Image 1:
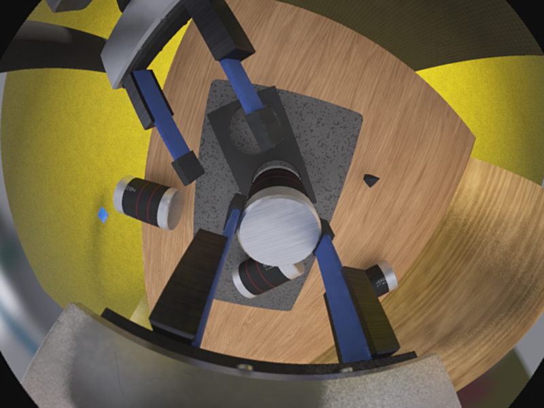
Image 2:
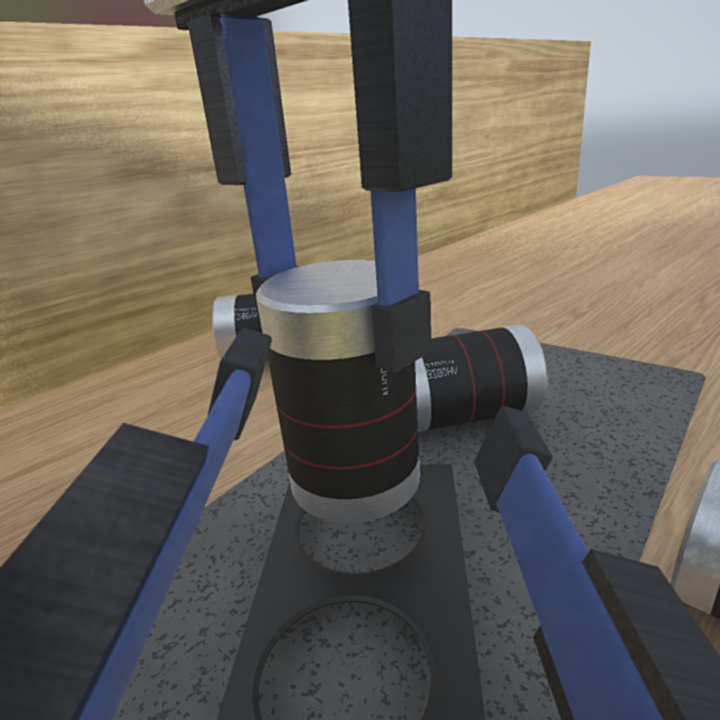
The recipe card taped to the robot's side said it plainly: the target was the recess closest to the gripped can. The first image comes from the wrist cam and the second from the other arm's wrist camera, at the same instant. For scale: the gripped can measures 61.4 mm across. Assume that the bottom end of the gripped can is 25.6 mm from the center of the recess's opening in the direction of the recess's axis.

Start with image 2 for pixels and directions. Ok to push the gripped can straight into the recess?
Yes. It's lined up and straight, so guide it straight in.
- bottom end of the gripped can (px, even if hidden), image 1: (277, 190)
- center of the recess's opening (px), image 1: (276, 184)
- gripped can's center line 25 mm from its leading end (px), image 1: (277, 198)
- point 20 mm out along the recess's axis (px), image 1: (277, 189)
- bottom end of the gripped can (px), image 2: (355, 480)
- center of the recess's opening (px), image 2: (360, 520)
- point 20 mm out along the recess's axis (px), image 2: (356, 489)
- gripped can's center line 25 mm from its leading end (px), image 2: (351, 436)
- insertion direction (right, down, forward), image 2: [0.08, 0.89, 0.44]
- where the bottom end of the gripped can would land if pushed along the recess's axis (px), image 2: (360, 520)
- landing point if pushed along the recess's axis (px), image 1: (276, 184)
